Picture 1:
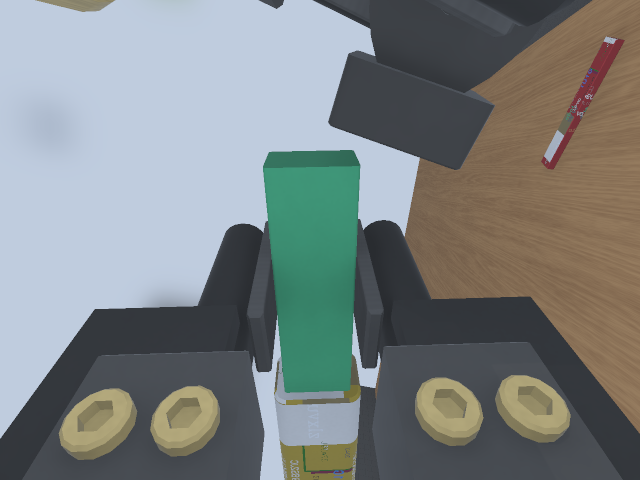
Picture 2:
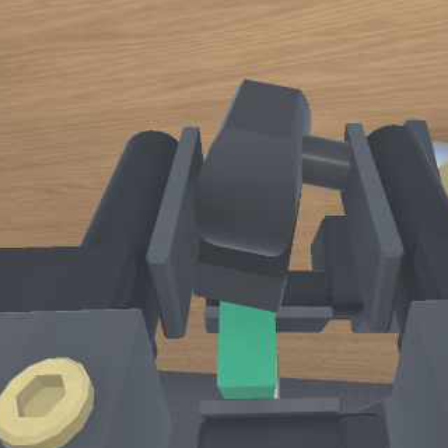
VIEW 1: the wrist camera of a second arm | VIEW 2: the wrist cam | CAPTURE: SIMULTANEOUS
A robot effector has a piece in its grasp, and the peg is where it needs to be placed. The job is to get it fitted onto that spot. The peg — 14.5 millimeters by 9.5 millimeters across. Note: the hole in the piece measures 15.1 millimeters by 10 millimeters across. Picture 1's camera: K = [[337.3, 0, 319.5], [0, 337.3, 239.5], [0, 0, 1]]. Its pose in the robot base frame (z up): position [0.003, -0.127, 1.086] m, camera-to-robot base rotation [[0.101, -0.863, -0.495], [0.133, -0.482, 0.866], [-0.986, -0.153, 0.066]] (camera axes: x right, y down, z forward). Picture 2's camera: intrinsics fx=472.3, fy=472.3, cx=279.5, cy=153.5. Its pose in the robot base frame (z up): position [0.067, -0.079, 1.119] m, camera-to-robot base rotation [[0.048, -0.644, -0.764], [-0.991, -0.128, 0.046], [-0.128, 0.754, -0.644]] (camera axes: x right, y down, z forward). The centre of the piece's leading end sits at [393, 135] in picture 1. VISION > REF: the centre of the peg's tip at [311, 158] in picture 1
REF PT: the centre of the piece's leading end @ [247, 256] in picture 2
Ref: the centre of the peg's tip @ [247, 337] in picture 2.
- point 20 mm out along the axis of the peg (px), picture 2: [243, 302]

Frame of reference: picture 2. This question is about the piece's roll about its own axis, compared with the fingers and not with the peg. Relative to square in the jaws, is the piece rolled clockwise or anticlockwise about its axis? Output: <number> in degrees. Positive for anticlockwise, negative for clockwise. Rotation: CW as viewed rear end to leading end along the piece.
-11
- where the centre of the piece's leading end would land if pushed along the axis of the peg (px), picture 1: [391, 156]

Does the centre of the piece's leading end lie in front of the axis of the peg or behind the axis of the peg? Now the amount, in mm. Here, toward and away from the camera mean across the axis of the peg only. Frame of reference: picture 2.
behind, 12.7 mm

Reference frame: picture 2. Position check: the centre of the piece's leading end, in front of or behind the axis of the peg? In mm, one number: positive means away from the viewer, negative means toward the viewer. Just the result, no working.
12.7
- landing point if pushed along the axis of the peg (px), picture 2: [247, 263]

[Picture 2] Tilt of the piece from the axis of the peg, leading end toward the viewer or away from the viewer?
toward

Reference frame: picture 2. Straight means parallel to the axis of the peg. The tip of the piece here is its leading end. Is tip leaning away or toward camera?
toward
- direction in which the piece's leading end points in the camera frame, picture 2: [-0.12, 0.77, 0.63]
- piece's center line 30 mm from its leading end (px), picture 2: [263, 116]

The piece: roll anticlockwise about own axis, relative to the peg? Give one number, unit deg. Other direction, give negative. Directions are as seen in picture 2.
-12

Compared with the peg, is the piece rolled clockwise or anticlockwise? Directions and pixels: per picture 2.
clockwise
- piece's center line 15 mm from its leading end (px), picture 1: [438, 26]
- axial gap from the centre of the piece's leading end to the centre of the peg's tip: 3.2 mm
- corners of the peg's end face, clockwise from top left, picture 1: [268, 151], [353, 149], [360, 166], [262, 168]
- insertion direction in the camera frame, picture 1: [0.01, 0.87, 0.48]
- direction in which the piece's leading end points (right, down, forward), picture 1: [-0.28, 0.79, 0.54]
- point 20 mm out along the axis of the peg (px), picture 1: [307, 6]

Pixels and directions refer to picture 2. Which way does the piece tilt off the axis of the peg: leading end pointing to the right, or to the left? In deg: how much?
left, 7°

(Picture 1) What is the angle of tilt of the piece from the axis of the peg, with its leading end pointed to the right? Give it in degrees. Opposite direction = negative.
-17

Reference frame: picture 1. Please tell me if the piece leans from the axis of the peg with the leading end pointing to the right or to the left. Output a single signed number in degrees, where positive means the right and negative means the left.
-17
